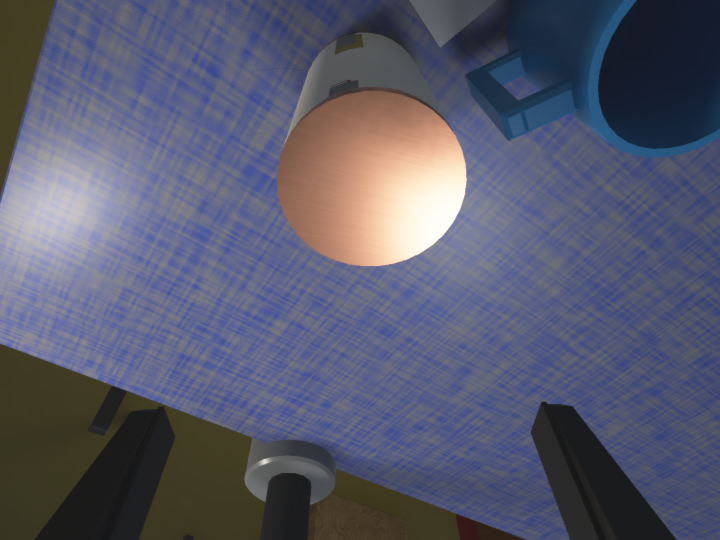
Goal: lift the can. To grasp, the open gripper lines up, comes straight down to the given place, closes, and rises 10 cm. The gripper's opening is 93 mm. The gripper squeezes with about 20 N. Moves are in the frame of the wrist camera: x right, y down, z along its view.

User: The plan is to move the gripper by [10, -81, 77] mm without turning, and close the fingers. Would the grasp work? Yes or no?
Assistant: Yes
